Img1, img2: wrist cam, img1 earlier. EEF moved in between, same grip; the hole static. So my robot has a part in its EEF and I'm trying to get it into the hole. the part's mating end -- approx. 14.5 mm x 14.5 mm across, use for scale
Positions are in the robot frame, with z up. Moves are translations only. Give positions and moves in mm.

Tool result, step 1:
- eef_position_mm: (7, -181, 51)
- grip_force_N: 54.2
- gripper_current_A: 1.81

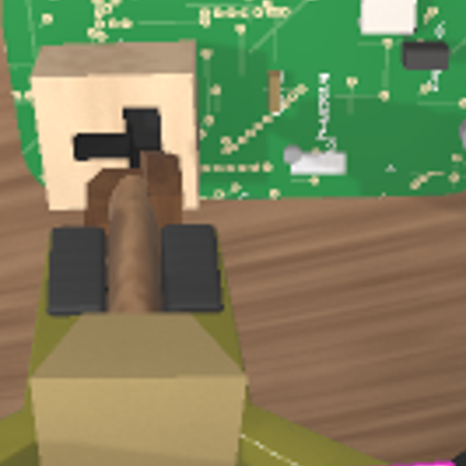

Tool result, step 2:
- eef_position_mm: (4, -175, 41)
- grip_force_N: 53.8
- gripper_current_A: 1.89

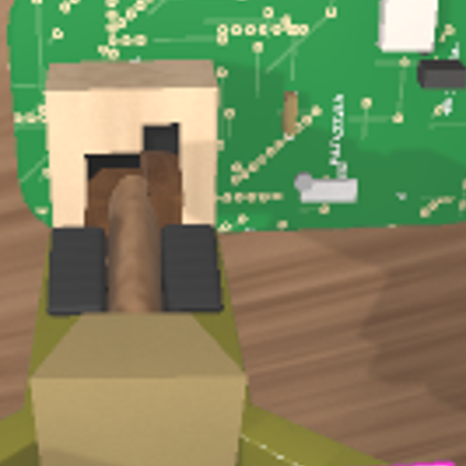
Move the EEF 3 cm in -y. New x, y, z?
(4, -205, 41)
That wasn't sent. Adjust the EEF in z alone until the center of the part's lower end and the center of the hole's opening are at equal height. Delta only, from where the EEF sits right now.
(0, 0, -3)
